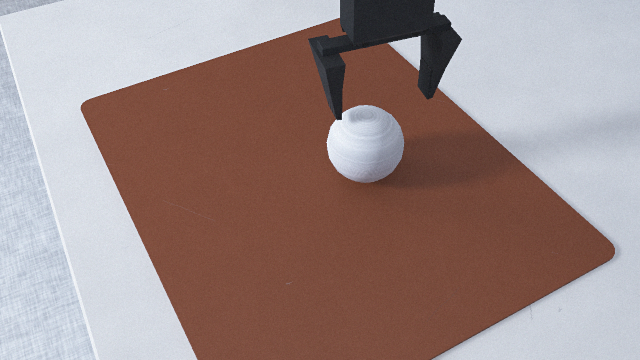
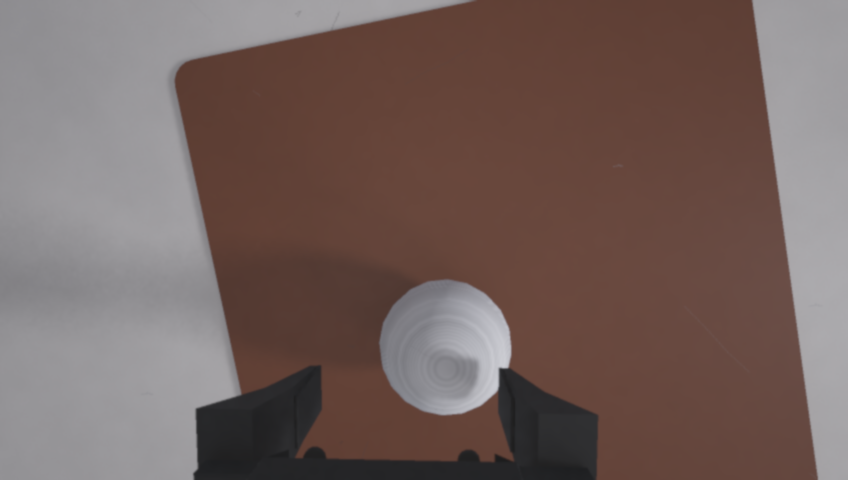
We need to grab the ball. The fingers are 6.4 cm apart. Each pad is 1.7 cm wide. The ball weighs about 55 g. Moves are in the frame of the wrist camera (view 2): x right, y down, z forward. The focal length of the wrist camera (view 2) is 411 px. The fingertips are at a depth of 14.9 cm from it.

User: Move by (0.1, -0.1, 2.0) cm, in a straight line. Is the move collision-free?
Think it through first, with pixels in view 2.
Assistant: Path of the gripper's tip: (409, 388) to (412, 367)
Height above the table: 5.7 cm to 3.7 cm
After 0.9 cm, a finger hits the ball at (495, 364).
Answer: No.
